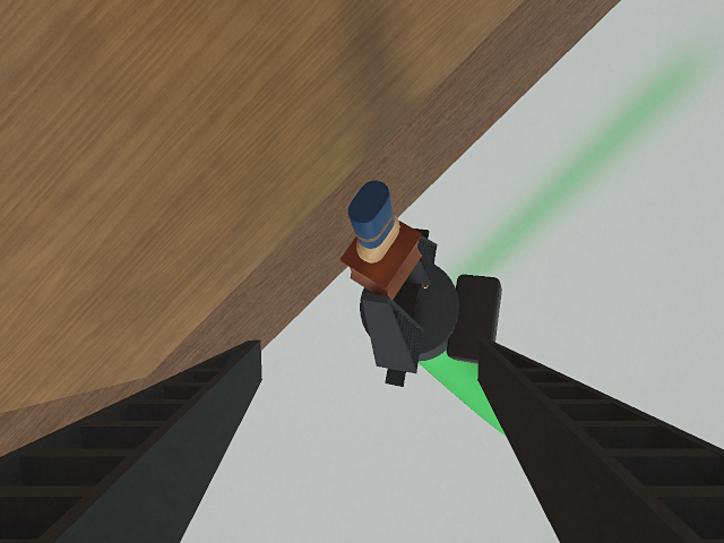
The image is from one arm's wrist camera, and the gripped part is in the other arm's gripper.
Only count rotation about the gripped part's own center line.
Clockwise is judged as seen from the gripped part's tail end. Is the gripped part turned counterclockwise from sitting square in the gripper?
yes
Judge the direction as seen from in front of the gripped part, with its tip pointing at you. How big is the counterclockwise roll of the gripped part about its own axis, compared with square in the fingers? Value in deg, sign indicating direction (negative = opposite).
-23
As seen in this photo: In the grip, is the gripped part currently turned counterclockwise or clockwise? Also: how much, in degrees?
clockwise, 23 degrees
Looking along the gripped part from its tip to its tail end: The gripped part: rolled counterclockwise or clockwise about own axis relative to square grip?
clockwise
